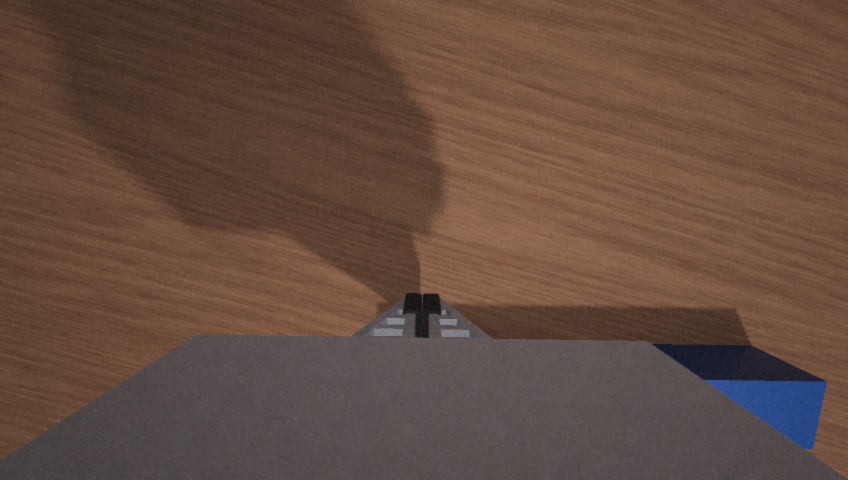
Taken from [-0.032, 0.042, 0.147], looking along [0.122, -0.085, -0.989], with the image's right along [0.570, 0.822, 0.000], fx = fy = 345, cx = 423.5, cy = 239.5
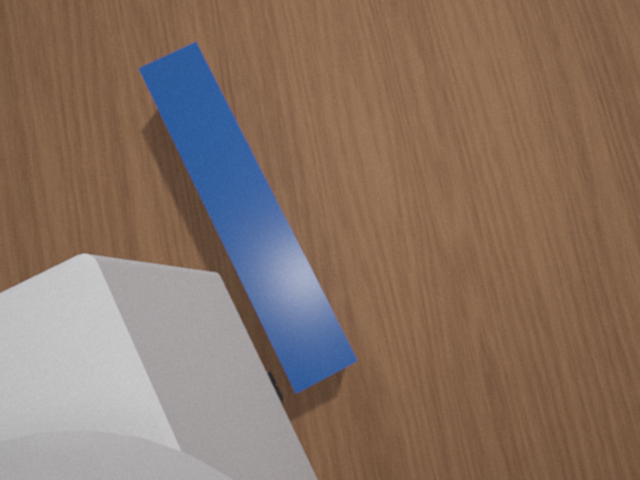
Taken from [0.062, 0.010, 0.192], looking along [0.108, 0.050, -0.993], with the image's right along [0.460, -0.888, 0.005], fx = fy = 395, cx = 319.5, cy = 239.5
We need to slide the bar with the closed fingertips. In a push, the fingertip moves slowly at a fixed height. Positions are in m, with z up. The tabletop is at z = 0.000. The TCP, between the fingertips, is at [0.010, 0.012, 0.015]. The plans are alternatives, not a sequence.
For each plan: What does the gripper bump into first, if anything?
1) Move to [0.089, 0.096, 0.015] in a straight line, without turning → The bar
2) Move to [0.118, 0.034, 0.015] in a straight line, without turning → The bar
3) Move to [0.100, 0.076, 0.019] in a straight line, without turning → The bar
